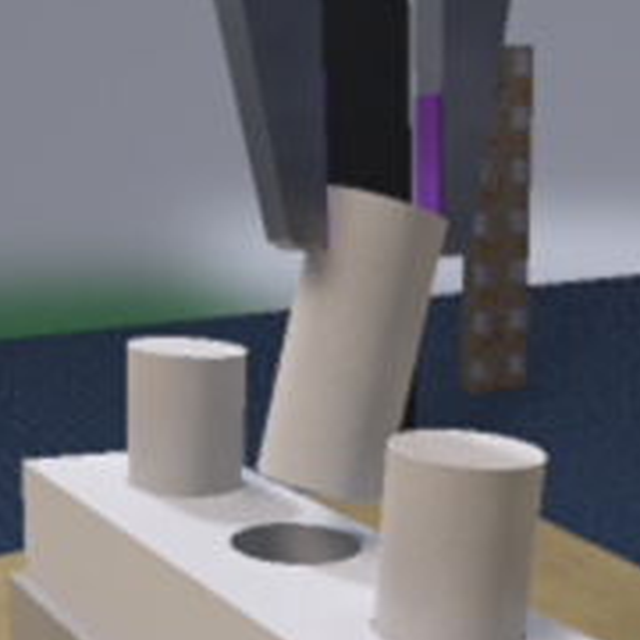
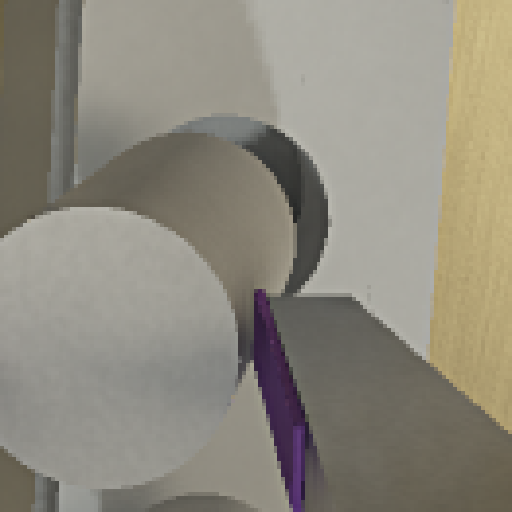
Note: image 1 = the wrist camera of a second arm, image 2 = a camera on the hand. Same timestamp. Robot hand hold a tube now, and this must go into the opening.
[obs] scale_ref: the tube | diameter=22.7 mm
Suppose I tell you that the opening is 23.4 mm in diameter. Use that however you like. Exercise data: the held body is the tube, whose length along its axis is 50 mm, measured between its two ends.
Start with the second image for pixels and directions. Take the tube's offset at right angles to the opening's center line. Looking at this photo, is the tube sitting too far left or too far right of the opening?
It's sitting too far left.

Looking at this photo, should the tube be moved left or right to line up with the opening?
It should be moved right.

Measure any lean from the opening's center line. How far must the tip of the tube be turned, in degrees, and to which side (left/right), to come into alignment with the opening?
12 degrees, left

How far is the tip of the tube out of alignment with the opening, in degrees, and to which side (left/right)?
12 degrees, right

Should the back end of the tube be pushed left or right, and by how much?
Right, 12°
